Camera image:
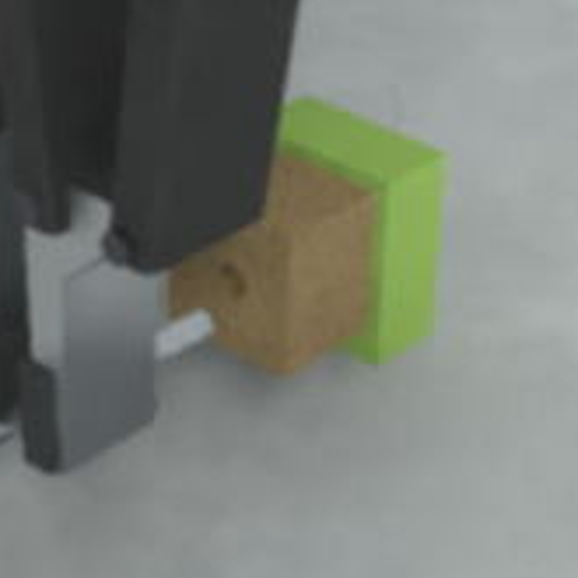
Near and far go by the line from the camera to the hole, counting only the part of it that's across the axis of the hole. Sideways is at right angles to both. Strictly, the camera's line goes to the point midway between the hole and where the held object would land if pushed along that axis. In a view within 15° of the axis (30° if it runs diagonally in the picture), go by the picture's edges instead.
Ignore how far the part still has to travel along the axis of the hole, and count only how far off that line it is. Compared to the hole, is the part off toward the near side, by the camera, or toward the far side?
Toward the near side, 3.3 mm.
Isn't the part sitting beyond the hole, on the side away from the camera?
No
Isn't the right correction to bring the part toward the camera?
No
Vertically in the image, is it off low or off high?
Low
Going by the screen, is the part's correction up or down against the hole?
The correction is up on the screen.
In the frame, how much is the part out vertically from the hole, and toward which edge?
3.2 mm, toward the bottom edge
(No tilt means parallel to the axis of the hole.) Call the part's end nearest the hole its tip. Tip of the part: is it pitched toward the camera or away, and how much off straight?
Toward, 4°
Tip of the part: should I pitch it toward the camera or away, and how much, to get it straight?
Away, 4°
